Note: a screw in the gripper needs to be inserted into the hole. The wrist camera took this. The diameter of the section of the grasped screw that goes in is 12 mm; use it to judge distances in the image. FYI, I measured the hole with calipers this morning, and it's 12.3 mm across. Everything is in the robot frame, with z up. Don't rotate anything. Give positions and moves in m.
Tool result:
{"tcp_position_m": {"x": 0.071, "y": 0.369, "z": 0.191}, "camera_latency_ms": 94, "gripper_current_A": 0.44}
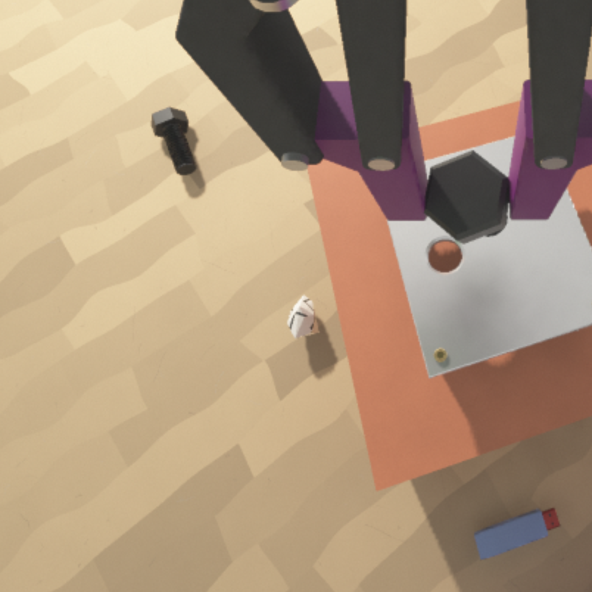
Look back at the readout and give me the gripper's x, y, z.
{"x": 0.071, "y": 0.369, "z": 0.191}

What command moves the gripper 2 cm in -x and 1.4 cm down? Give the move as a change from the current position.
{"x": -0.020, "y": 0.000, "z": -0.014}
